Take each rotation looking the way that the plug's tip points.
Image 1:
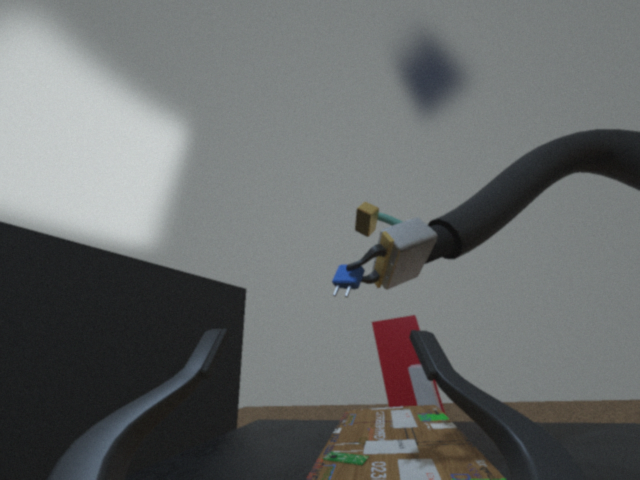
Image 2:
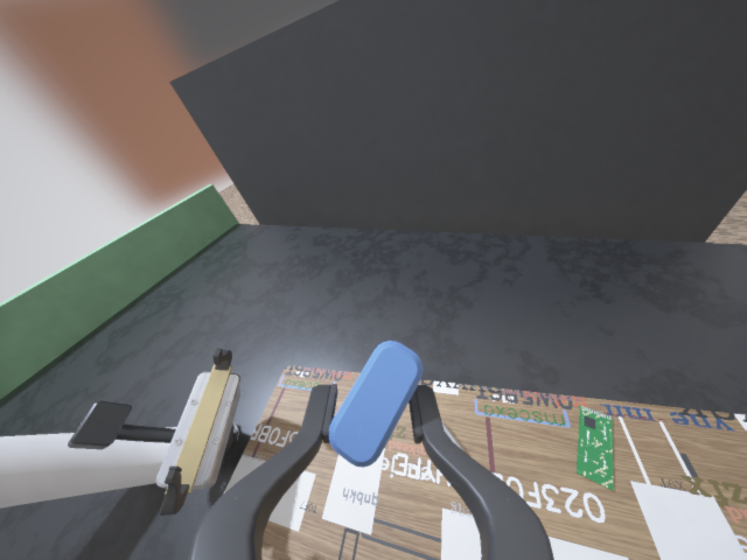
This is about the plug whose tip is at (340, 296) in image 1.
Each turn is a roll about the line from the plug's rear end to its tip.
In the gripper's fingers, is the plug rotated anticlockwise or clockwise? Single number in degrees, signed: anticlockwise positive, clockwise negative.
-32
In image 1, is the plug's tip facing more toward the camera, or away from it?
toward
